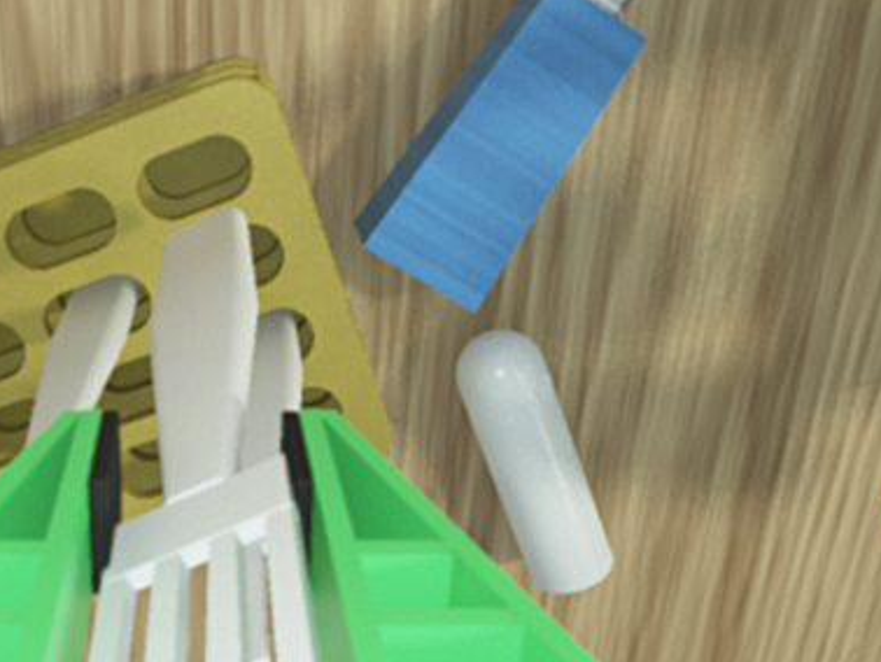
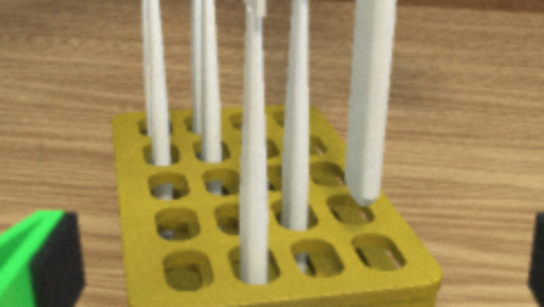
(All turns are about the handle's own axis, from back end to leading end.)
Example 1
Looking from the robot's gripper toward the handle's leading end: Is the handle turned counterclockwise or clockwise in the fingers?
Counterclockwise
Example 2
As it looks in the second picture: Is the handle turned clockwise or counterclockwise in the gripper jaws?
Counterclockwise
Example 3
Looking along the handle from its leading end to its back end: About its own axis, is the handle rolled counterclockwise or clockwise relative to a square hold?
Clockwise
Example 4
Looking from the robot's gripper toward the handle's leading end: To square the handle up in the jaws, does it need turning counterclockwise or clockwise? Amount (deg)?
Clockwise, 26.3°
